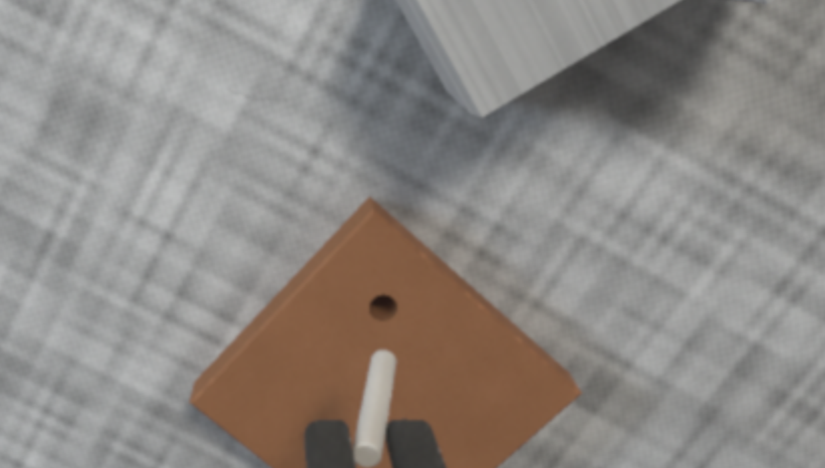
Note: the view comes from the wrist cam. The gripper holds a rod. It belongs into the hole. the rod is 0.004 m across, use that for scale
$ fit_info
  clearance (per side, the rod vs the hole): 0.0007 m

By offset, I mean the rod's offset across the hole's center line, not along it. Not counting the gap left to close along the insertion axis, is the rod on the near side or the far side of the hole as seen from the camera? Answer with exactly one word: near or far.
near

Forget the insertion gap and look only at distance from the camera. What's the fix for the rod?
Move it away from the camera.

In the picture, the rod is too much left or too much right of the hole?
Too much left

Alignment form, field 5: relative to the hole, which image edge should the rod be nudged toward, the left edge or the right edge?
Right edge

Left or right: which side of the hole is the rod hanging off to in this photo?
left

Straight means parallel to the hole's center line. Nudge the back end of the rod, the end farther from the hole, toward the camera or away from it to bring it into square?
Toward the camera

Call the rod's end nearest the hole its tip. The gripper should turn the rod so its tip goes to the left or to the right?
So the tip goes to the left.
